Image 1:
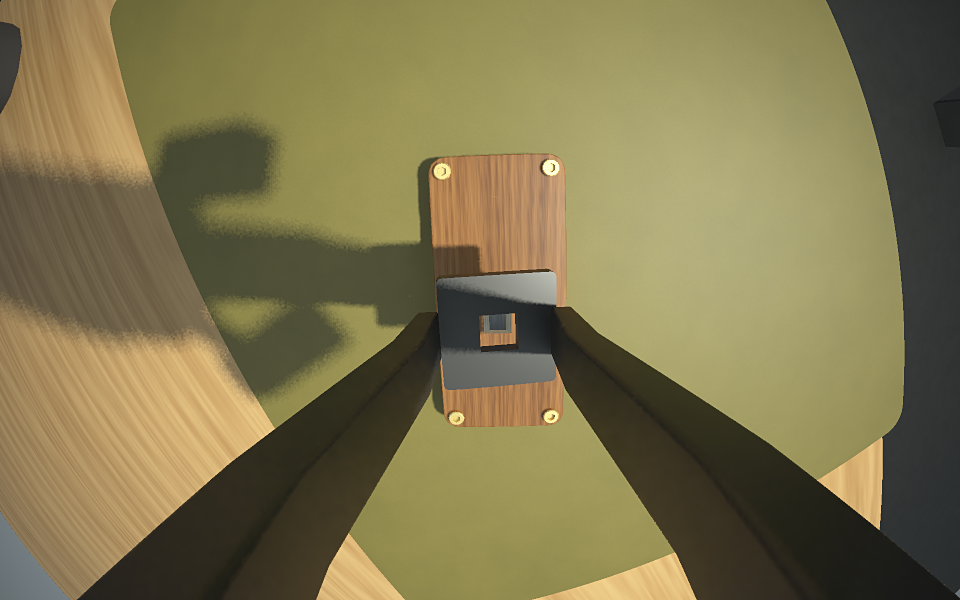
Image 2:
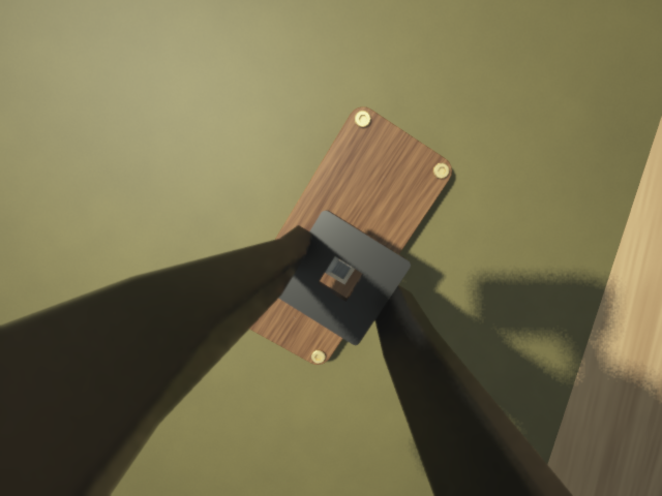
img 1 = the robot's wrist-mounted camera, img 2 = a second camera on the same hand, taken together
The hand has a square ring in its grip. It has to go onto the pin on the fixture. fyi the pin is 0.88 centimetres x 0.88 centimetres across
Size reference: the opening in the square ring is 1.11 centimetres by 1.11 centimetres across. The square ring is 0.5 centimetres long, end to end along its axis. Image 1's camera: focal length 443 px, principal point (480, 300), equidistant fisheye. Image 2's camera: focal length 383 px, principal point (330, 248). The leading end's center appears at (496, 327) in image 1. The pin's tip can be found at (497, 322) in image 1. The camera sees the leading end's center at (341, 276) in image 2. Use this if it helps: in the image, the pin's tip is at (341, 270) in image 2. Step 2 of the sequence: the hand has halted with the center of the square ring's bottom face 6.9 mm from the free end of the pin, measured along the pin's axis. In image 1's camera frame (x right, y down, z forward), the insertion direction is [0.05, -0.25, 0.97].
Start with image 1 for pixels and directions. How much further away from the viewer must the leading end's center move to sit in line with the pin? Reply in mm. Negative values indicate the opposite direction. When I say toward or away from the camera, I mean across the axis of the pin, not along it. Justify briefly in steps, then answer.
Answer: Image 1: leading end at (496, 327), pin at (497, 322)
Image 2: leading end at (341, 276), pin at (341, 270)
Let g be the gap along the axis, d the offset away from image 1's camera, and s the offset to the right in image 1
s ≈ -0.1 mm
In image 1 it looks 1.7 mm out along the axis: 0.3 g + 0.95 d = 1.7
In image 2 it looks 2.2 mm out along the axis: 0.26 g - 0.68 d - 0.69 s = 2.2
Solving: g = 7.1 mm, d = -0.4 mm
=> 0.4
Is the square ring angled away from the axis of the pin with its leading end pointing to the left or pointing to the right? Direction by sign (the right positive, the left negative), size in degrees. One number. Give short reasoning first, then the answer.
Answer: Leading end at (496, 327)
10 mm back along its center line: (501, 338)
If it were straight, that would be at (496, 338)
The difference has a component of 5.1 px to the right
At about 3.6 px/mm, that's 5.1 / 3.6 = 1.4 mm
Its tail end leans asin(1.4 / 10) = 8° that way, so its leading end points to the left
=> -8
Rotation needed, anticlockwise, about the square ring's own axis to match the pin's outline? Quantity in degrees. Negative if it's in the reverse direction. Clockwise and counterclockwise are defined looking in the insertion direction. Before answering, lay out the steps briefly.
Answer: Across its leading end, its midline runs from (439, 331) to (552, 323)
Matched to the pin, that would run from (439, 331) to (552, 323)
So it's rolled about 0°
=> 0
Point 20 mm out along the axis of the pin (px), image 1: (496, 344)
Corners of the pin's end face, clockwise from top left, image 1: (488, 314), (505, 313), (506, 329), (489, 330)
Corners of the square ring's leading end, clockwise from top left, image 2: (325, 208), (410, 261), (357, 342), (275, 290)
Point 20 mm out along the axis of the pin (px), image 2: (344, 286)
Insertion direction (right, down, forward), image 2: [-0.02, -0.20, 0.98]
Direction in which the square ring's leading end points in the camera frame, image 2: [0.10, -0.12, 0.99]
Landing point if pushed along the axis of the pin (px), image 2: (340, 271)
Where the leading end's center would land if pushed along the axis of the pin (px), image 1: (497, 320)
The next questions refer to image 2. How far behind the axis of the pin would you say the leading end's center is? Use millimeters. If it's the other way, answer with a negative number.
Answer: 0.4
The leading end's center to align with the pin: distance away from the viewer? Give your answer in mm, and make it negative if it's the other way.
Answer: -0.4
